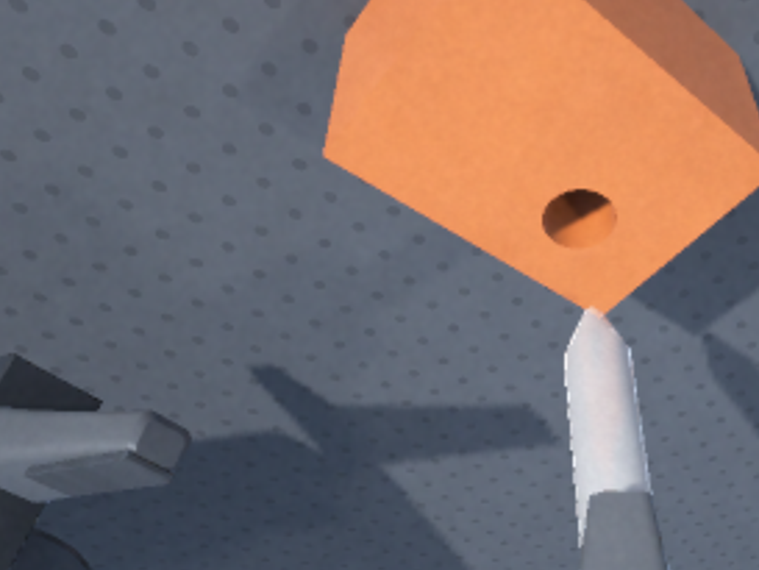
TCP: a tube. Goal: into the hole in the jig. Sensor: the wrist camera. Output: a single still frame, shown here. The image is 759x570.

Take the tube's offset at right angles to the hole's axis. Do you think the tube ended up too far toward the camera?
No
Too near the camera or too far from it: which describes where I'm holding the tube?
Too far from it.
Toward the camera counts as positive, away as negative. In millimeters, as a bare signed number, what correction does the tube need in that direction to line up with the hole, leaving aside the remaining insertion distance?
14.3
